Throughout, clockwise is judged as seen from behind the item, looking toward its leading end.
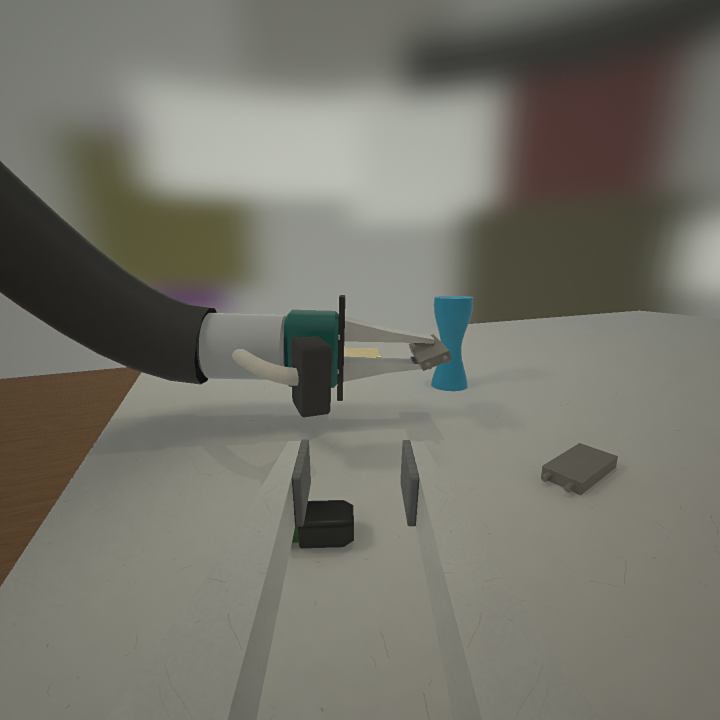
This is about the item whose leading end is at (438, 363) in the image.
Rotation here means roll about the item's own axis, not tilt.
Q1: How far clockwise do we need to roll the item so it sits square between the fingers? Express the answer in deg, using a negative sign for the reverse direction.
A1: -24
